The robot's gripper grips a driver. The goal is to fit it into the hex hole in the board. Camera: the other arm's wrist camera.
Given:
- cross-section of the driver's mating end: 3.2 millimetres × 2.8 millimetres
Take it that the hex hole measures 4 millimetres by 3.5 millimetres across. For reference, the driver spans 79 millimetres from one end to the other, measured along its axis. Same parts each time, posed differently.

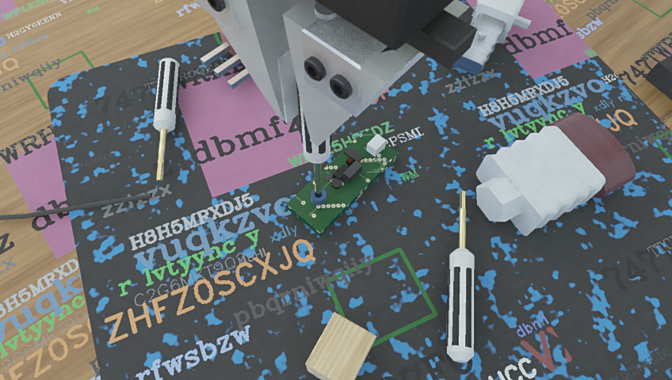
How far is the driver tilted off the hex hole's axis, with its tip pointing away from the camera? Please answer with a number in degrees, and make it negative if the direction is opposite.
0
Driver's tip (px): [318, 191]

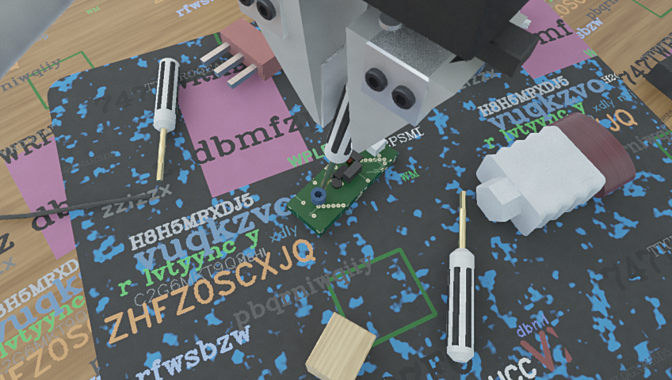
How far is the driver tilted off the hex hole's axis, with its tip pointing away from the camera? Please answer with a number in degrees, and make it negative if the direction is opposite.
3
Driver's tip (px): [323, 186]

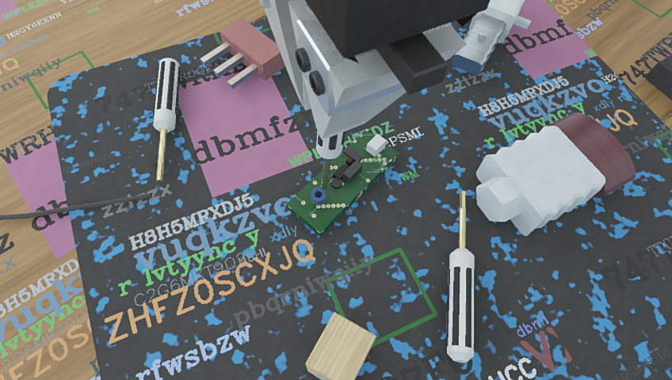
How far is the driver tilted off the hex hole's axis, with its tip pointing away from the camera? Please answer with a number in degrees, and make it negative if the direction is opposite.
-1
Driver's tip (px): [324, 187]

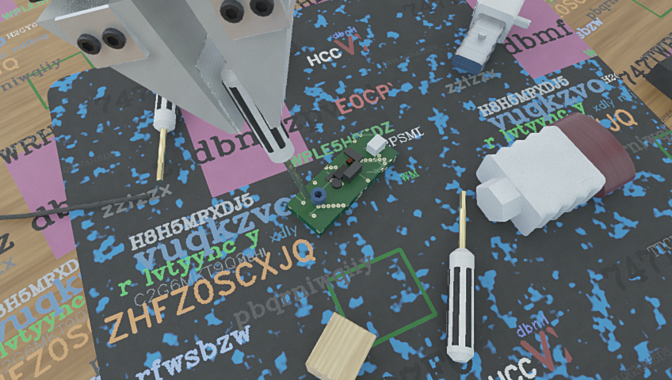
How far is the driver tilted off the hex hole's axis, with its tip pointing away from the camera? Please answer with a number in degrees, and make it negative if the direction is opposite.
-9
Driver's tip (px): [307, 197]

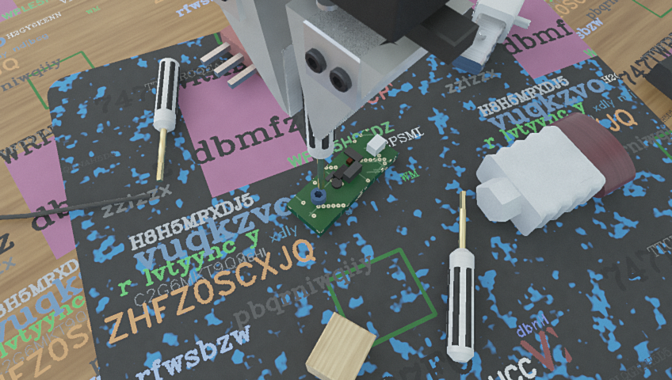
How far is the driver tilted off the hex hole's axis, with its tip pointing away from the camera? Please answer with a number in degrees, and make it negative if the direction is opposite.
0
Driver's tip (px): [321, 187]

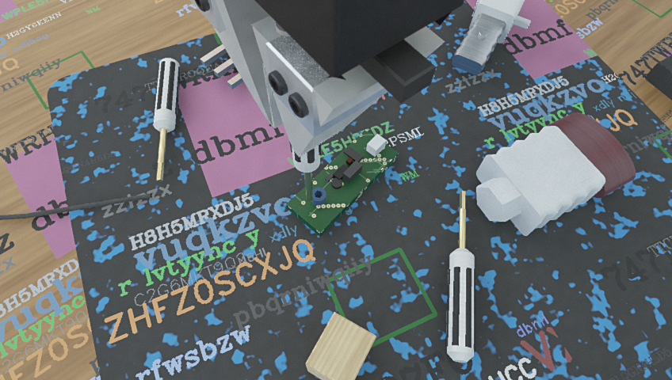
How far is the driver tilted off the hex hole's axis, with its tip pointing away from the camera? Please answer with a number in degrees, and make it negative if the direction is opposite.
0
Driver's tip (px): [309, 199]
